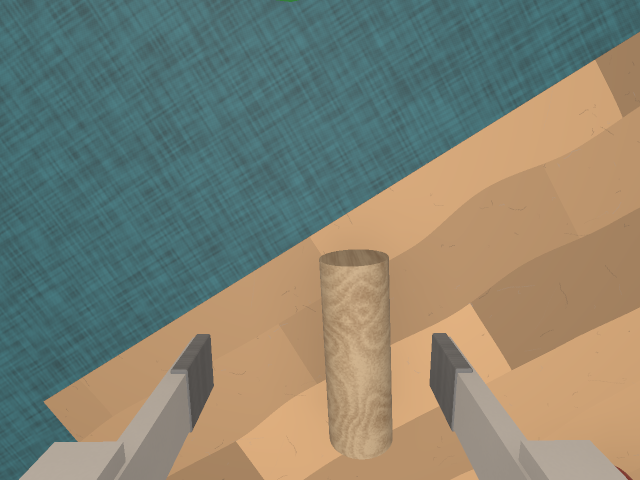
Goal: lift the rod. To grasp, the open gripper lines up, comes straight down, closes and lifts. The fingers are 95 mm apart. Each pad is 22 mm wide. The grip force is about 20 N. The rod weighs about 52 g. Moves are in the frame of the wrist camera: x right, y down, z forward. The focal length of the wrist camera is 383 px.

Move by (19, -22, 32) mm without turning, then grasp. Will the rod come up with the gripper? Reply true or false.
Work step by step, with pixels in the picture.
Open fingertips: (266, 298) and (449, 297)
Their height above the table: 8 mm
Way in: clear.
The fingers overlap it by 25 mm from their tips.
Width at the pads: 33 mm
Once gripped, the pads press on it head-on.
Weight: about 52 g
Center of mass: (357, 350), 26 mm horizontally from the middle of where it's gripped
The pads can hold that.
Answer: true

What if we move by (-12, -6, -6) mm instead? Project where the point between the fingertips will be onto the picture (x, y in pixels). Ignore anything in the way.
(291, 351)

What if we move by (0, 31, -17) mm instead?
(321, 452)

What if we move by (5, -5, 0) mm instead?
(332, 348)

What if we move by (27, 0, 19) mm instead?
(377, 347)
